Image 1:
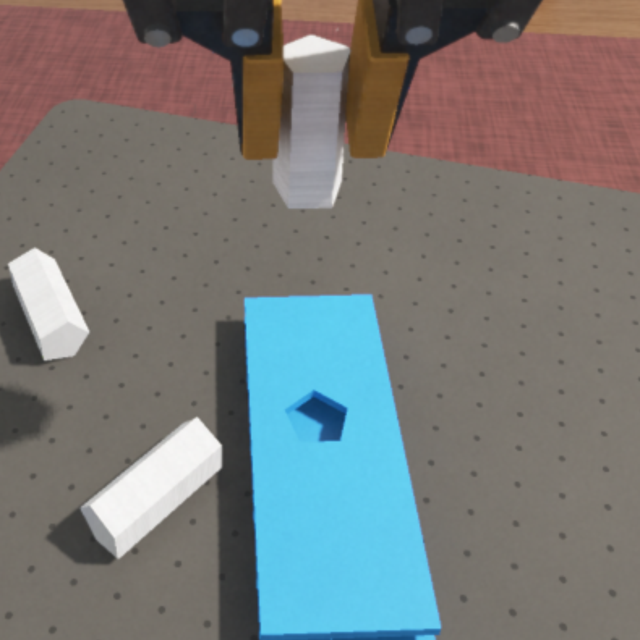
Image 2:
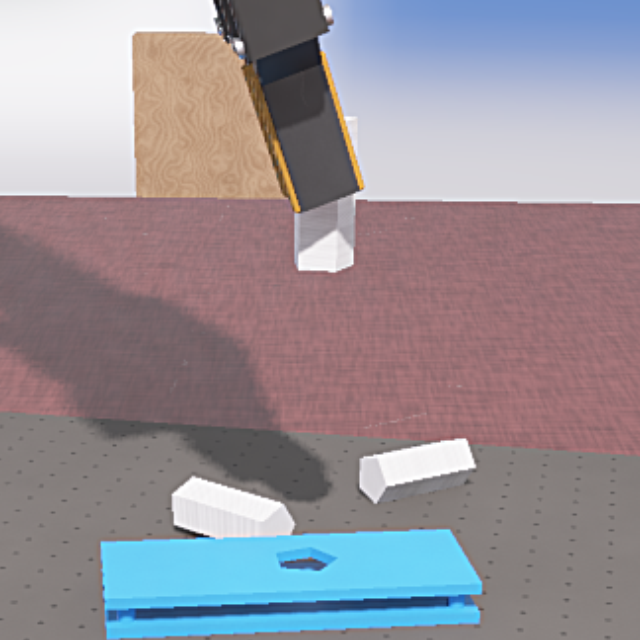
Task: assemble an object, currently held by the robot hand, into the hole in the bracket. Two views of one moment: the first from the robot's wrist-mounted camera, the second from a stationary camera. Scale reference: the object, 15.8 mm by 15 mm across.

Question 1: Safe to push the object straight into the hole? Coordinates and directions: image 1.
Not yet. Move the object 6 mm to the right and 3 mm toward the viewer. Then push it straight in.
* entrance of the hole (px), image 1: (317, 417)
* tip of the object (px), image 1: (307, 188)
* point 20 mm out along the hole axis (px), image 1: (320, 370)
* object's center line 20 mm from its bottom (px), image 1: (311, 117)
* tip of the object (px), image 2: (321, 264)
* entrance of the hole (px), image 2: (305, 559)
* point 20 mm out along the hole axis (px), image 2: (306, 491)
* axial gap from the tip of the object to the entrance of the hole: 80 mm
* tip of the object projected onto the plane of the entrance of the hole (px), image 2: (315, 551)
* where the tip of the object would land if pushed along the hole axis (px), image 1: (296, 406)
